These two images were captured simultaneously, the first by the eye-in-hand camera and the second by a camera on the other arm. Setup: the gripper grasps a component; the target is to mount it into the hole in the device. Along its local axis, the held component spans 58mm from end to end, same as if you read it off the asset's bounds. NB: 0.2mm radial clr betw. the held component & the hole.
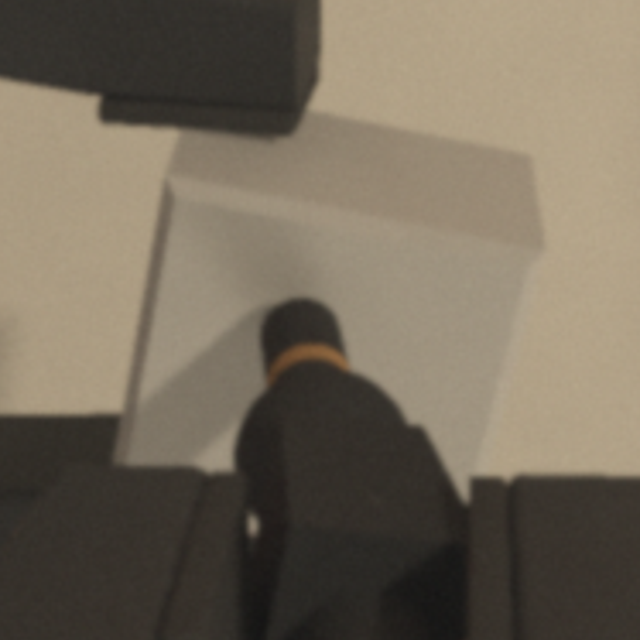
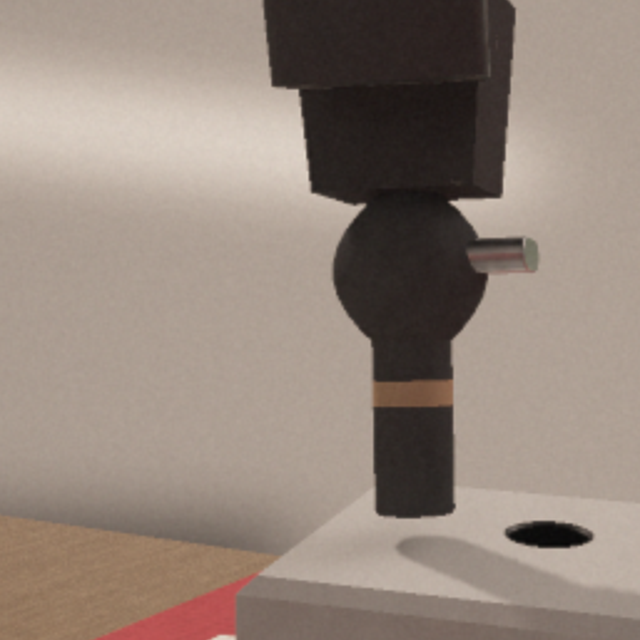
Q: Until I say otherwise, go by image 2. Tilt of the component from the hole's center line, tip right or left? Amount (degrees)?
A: right, 2 deg
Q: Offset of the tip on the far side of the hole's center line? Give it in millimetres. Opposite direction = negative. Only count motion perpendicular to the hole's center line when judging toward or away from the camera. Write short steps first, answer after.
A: Image 2: tip at (415, 512), hole at (548, 534)
Image 1: tip at (299, 333), hole at (337, 437)
Let g be the gap along the axis, d the offset away from image 2's camera, and s the offset to the right in image 2
s ≈ -10.8 mm
In image 2 it looks 1.3 mm out along the axis: 0.95 g + 0.3 d + 0.02 s = 1.3
In image 1 it looks -3.6 mm across the axis (right is positive): 0.99 d + 0.12 s = -3.6
Solving: g = 2.3 mm, d = -2.3 mm
So: -2.3
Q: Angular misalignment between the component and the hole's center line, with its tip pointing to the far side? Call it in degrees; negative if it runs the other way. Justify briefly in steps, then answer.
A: If it were straight, the component would be seen about 73° from end-on
It's seen about 82° from end-on
Its back end leans 82 - 73 = 9° to the far side, so its tip points to the near side
So: -9
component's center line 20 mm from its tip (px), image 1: (325, 464)
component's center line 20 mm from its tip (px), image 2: (410, 262)
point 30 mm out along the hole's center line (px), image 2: (561, 163)
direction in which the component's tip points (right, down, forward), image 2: [0.02, 1.00, 0.02]
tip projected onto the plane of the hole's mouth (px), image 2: (414, 539)
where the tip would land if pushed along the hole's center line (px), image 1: (301, 319)
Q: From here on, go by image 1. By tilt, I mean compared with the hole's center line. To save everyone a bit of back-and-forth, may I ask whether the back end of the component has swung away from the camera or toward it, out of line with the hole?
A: Toward
